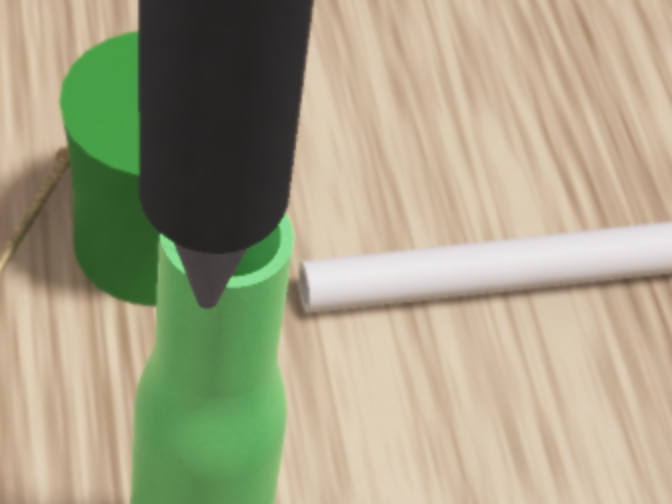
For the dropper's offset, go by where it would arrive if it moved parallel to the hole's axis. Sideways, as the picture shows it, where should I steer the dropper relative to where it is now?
Further right

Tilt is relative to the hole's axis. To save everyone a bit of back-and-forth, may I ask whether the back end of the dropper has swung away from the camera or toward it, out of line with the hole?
Toward

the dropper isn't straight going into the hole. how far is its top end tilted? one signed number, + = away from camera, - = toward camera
-7°

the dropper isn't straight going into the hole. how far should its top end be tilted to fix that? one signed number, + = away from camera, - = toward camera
+7°

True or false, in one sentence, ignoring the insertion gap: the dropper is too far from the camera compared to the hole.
False, it is not too far from the camera.
